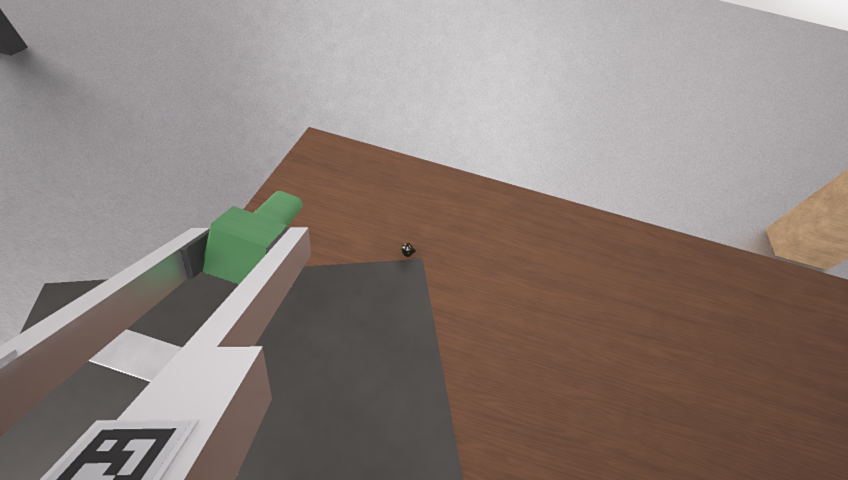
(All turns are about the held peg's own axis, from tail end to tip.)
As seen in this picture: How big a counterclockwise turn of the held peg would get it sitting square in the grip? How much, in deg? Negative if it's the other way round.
23.0
